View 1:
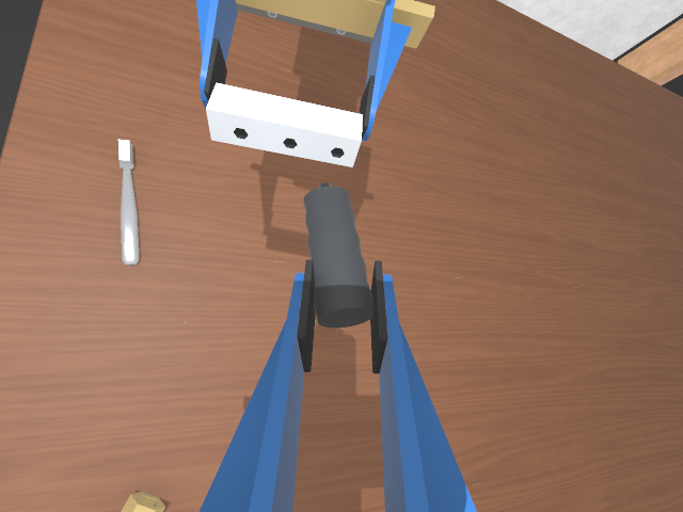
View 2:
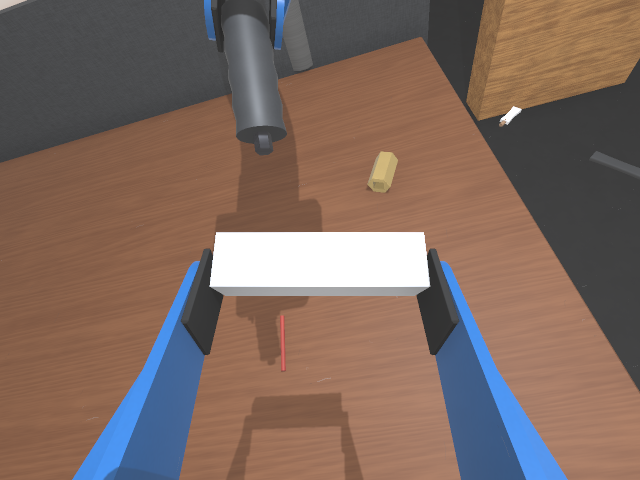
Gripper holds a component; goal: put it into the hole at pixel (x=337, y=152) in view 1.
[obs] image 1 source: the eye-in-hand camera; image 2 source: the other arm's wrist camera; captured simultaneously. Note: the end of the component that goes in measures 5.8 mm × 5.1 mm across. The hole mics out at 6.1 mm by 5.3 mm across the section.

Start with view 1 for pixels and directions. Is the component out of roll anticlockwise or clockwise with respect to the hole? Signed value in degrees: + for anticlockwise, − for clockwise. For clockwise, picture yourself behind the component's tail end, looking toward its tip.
13
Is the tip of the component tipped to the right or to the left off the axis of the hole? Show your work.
Tip at (325, 188)
50 mm back along its center line: (345, 310)
If it were straight, that would be at (309, 322)
The difference has a component of 32.9 px to the right
At about 3.58 px/mm, that's 32.9 / 3.58 = 9.2 mm
Its tail end leans asin(9.2 / 50) = 11° that way, so its tip points to the left
Answer: left
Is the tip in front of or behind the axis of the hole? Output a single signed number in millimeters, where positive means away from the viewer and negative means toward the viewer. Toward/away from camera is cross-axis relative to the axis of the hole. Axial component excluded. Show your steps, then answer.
View 1: tip at (325, 188), hole at (337, 152)
View 2: tip at (264, 151), hole at (250, 242)
Let g be the gap along the axis, d the offset away from view 1's camera, and s the offset to the right in view 1
s ≈ -3.4 mm
In view 1 it looks 12.6 mm out along the axis: 0.7 g + 0.72 d + 0.01 s = 12.6
In view 2 it looks 29.5 mm out along the axis: 0.95 g - 0.32 d - 0.04 s = 29.5
Solving: g = 27.7 mm, d = -9.4 mm
Answer: -9.4
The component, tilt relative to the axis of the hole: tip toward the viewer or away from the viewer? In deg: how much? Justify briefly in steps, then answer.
If it were straight, the component would be seen about 50° from end-on
It's seen about 41° from end-on
Its tail end leans 50 - 41 = 9° toward the viewer, so its tip points away from the viewer
Answer: away, 9 degrees
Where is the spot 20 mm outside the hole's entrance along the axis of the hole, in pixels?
(334, 189)
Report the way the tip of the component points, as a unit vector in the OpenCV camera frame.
[-0.14, -0.79, 0.60]
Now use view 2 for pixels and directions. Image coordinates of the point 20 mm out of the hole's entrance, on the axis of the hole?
(254, 187)
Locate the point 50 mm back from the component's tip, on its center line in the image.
(244, 17)
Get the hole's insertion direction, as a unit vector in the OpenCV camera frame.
[0.00, 0.94, -0.33]
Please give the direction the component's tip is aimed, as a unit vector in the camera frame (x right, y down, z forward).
[0.17, 0.97, -0.15]
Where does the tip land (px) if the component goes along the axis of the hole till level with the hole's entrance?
(258, 232)
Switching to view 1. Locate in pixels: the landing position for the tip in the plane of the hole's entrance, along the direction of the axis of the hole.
(331, 134)
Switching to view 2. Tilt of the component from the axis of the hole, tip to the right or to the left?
right
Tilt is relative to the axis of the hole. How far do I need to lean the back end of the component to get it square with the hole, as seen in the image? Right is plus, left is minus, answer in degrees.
12°
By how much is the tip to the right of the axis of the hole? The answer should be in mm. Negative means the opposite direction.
2.3
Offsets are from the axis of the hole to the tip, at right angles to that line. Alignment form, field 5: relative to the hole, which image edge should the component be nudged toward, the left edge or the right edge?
Left edge
